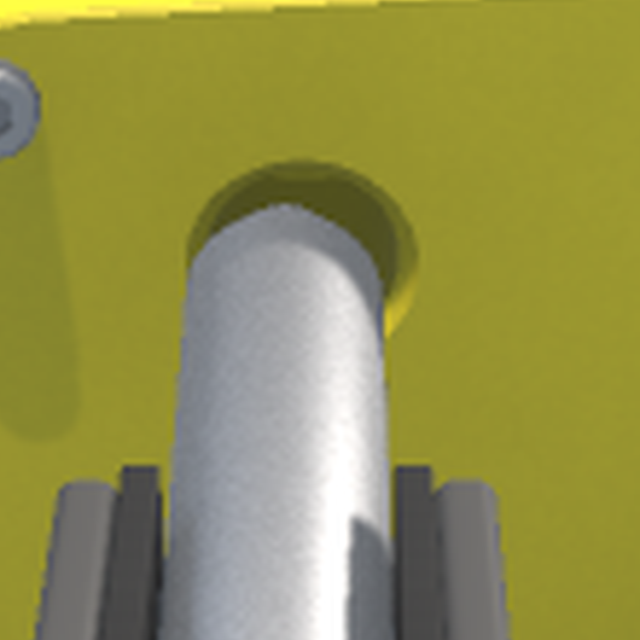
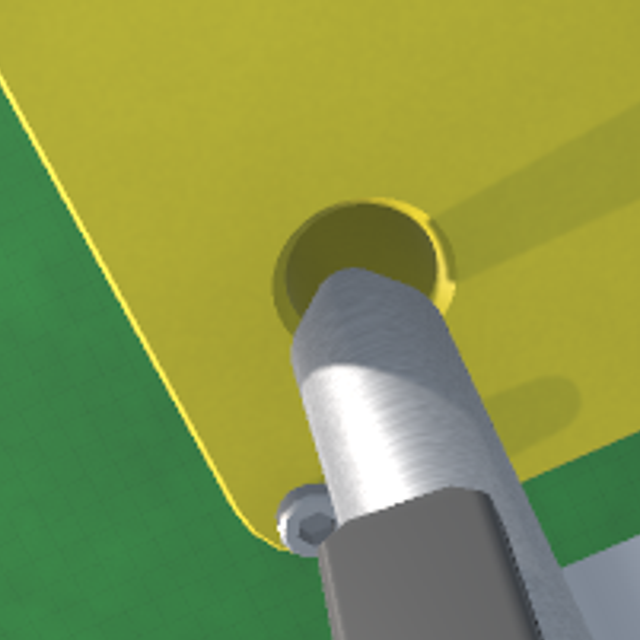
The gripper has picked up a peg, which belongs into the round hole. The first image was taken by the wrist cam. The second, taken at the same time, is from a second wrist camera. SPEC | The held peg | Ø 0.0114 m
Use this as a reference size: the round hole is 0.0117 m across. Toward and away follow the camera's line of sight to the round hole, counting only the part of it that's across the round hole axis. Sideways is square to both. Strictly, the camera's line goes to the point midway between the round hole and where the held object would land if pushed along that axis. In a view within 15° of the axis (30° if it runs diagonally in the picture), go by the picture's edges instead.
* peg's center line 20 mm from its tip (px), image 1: (281, 415)
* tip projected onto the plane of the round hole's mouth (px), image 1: (284, 244)
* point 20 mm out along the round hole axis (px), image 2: (428, 440)
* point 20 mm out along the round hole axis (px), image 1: (300, 437)
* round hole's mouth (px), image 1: (302, 266)
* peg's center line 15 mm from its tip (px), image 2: (395, 416)
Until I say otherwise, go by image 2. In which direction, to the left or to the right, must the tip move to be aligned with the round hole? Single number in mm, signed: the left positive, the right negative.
-1.5
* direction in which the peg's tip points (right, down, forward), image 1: [-0.01, -0.49, 0.87]
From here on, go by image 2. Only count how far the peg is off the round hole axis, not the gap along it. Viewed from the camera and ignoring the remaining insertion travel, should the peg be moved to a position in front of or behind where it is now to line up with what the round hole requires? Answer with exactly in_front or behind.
in_front
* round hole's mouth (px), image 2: (364, 280)
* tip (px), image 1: (284, 245)
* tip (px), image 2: (351, 299)
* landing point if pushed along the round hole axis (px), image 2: (350, 298)
